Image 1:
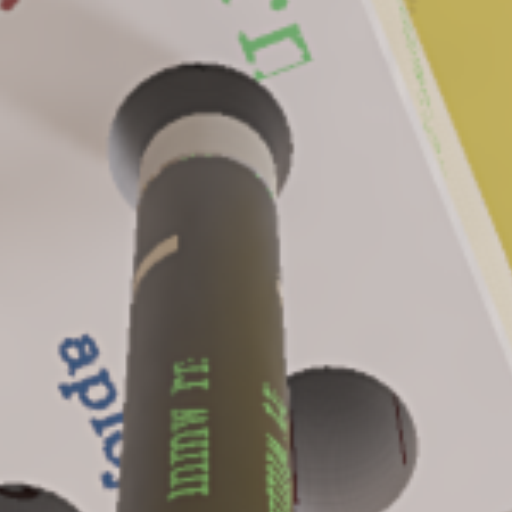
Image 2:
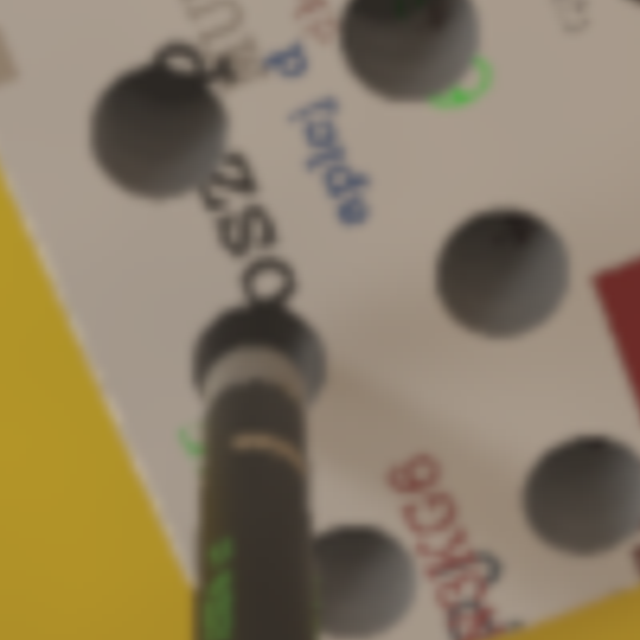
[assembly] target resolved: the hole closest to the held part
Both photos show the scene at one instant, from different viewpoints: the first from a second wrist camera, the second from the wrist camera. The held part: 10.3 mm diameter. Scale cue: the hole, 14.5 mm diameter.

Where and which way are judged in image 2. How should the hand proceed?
It's lined up and straight, so slide it straight in.
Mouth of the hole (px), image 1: (200, 150)
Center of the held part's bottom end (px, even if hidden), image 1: (207, 173)
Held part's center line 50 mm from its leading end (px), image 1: (205, 462)
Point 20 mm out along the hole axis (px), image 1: (199, 244)
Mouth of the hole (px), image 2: (259, 366)
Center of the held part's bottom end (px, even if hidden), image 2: (254, 391)
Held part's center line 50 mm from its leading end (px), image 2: (255, 607)
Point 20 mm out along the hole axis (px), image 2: (259, 437)
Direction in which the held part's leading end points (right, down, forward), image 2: [0.00, -0.30, 0.95]
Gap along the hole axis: 6 mm
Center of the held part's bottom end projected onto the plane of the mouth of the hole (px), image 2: (254, 370)
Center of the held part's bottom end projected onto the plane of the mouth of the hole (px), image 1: (207, 145)

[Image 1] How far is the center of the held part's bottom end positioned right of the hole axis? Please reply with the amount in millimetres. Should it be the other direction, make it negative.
1
